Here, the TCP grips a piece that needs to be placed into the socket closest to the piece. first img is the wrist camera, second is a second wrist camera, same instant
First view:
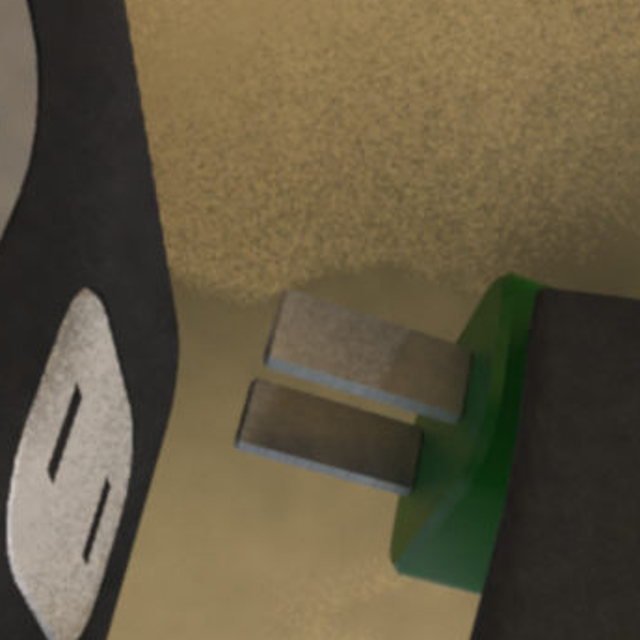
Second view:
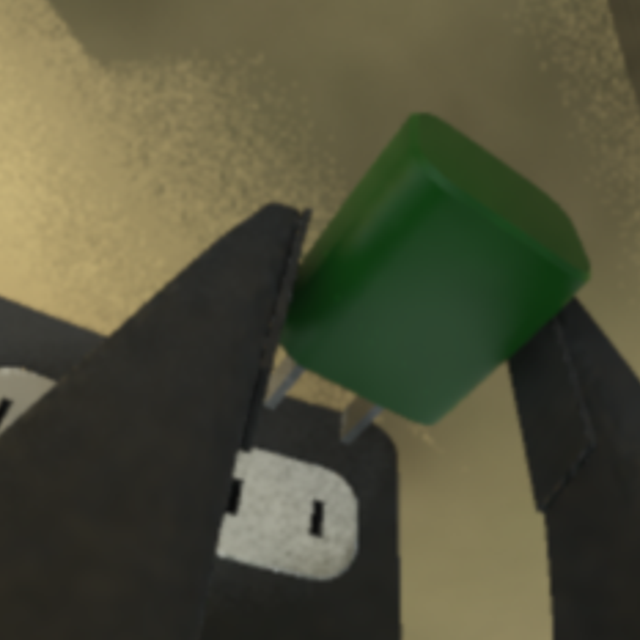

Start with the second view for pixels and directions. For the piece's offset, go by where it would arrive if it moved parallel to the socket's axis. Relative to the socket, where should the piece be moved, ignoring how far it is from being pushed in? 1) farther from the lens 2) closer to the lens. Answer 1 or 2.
2
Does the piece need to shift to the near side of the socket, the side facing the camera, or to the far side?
near
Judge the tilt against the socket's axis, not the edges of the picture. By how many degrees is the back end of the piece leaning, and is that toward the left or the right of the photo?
12°, toward the right.
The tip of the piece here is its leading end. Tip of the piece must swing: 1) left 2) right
2
